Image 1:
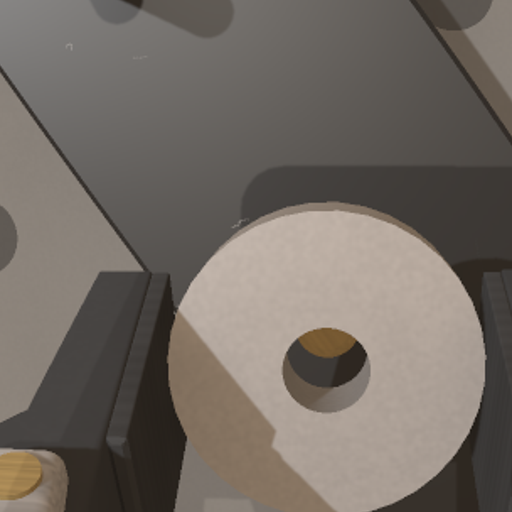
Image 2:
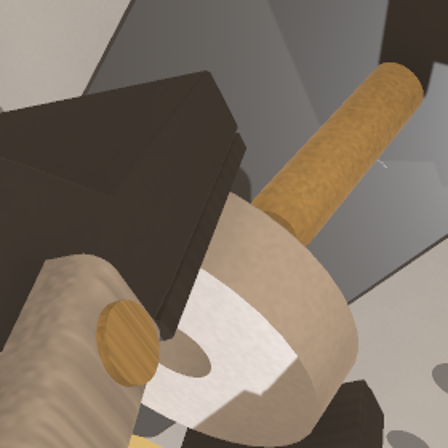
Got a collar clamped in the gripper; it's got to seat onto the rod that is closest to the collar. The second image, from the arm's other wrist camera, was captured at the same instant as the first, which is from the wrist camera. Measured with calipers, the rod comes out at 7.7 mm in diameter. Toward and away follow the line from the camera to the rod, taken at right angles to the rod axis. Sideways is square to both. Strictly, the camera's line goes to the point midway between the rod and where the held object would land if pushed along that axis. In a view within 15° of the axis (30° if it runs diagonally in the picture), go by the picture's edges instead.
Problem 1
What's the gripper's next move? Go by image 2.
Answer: It's lined up and straight, so guide it straight on.
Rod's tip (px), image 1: [327, 328]
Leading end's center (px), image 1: [327, 349]
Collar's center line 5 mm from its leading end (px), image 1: [326, 361]
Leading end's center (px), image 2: [221, 288]
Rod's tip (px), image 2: [275, 229]
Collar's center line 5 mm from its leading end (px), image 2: [192, 322]
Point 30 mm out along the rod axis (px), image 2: [86, 447]
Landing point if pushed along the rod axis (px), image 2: [274, 228]
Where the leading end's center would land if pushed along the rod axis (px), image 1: [328, 327]

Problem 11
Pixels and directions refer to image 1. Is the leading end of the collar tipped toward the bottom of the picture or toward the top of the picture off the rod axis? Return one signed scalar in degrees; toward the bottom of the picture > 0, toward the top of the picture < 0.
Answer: 0.0
